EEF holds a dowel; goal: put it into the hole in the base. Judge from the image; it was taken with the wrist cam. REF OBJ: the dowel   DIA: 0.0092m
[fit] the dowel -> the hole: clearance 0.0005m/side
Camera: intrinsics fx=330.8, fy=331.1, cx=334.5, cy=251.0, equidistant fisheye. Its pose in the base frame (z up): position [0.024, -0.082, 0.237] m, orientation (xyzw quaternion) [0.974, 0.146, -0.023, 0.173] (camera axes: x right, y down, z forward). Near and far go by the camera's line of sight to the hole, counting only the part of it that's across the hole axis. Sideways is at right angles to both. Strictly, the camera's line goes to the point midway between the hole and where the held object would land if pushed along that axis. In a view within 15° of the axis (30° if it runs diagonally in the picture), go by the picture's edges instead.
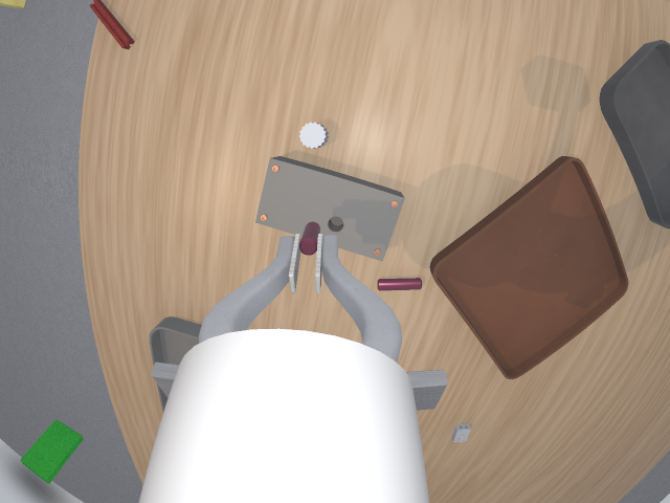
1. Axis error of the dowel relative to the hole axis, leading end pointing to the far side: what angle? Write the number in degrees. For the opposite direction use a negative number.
2.5
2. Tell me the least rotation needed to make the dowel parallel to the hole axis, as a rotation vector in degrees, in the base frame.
[2, -5, 0]
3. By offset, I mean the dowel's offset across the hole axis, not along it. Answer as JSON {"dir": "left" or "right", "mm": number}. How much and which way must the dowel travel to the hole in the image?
{"dir": "right", "mm": 11.7}
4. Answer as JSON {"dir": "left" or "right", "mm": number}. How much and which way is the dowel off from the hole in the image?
{"dir": "left", "mm": 11.7}
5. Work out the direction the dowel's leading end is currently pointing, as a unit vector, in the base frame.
[-0.09, -0.03, -1.00]
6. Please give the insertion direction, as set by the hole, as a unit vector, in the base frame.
[0.00, 0.00, -1.00]
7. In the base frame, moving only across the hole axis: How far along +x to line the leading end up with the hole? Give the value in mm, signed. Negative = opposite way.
11.8
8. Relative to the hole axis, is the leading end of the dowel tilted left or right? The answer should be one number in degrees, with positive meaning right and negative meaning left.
-4.9
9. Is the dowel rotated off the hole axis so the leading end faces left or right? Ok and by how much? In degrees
left, 4.9 degrees
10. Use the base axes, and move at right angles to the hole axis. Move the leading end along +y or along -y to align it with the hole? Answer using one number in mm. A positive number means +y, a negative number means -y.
-0.8
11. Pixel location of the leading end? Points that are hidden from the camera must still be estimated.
(312, 228)
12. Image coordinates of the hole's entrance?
(335, 224)
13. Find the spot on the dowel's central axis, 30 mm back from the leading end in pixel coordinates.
(309, 244)
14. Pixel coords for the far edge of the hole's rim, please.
(332, 231)
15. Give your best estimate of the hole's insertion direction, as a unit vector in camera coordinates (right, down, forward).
[0.10, -0.33, 0.94]
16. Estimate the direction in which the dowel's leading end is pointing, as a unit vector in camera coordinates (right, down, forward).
[0.00, -0.33, 0.94]
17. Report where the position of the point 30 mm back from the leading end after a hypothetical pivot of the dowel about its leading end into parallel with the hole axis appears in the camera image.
(303, 244)
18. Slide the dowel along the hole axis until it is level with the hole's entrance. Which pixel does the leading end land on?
(319, 218)
